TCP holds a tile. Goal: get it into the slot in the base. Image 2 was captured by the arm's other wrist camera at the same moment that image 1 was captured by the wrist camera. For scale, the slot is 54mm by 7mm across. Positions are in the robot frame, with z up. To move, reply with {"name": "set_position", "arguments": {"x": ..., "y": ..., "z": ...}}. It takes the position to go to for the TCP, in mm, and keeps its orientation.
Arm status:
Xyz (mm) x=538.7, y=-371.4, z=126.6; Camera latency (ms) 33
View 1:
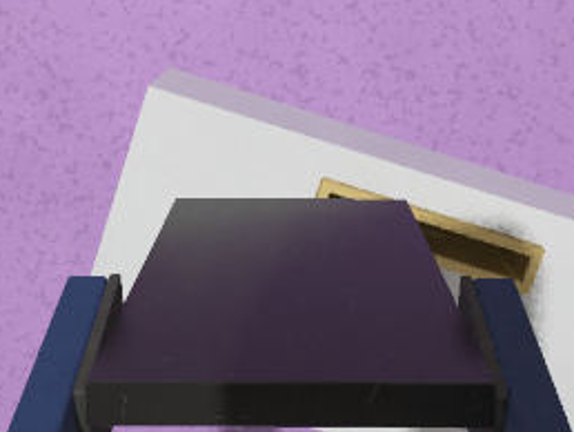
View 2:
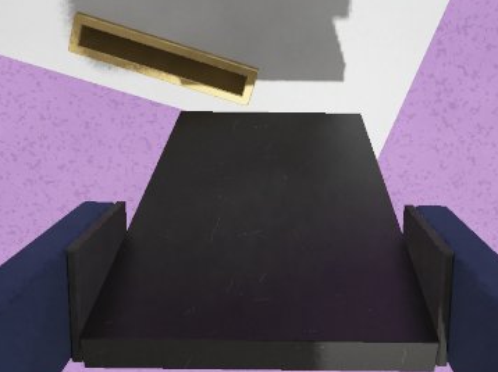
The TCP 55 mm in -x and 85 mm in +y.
{"name": "set_position", "arguments": {"x": 483.7, "y": -286.4, "z": 126.6}}
